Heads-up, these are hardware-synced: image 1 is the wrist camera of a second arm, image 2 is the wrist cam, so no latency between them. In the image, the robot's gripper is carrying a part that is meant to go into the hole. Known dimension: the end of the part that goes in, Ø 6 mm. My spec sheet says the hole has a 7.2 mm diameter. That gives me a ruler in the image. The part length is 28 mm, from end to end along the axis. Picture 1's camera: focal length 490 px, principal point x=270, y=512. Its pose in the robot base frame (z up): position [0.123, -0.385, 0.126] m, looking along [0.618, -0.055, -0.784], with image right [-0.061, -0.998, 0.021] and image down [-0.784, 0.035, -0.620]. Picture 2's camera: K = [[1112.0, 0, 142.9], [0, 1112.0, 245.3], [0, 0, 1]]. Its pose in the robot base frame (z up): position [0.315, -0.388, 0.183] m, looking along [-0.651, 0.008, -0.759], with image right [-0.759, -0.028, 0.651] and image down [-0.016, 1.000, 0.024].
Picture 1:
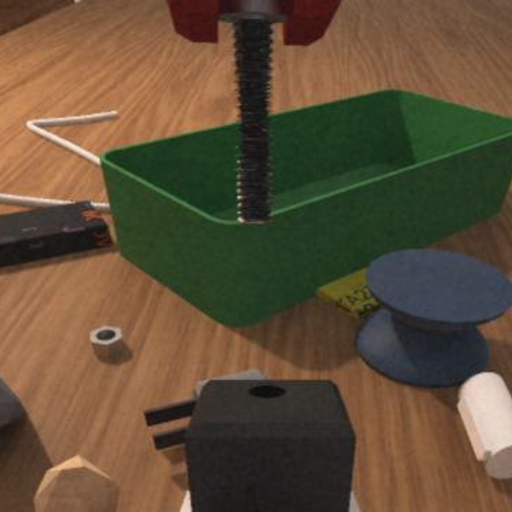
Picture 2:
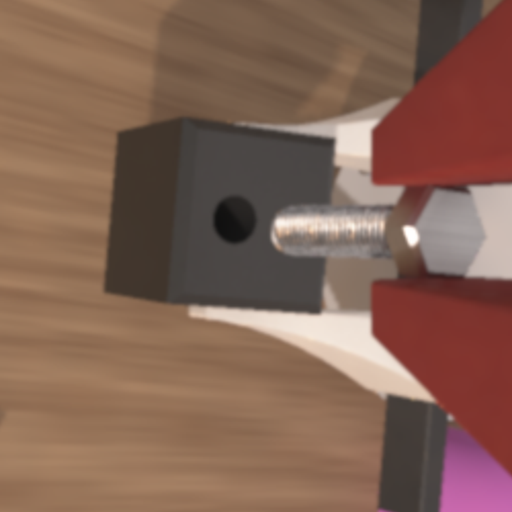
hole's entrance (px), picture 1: x=267, y=391
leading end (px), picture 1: x=255, y=221
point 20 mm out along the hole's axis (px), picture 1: x=266, y=273
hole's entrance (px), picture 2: x=234, y=219
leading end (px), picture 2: x=290, y=230
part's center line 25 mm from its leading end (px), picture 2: x=429, y=232
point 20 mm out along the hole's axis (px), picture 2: x=302, y=219
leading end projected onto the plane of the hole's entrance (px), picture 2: x=199, y=229
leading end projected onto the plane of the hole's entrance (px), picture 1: x=257, y=382

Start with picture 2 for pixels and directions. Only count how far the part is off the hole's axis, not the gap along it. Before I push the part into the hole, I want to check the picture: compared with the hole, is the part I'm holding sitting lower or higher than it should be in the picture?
lower

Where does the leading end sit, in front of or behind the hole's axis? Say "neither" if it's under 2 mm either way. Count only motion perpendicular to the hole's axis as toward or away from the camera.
in front

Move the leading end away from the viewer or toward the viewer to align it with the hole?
away

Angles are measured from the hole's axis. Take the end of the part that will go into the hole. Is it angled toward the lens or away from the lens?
Toward the lens

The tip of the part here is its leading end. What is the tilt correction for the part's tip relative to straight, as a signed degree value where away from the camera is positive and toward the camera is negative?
+5.7°

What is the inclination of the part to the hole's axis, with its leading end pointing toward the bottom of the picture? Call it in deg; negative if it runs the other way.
-0.2

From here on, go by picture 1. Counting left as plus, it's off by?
1.9 mm

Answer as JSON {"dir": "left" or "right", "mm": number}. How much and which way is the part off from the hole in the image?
{"dir": "left", "mm": 1.9}

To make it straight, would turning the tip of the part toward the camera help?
Yes

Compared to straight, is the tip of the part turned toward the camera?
No
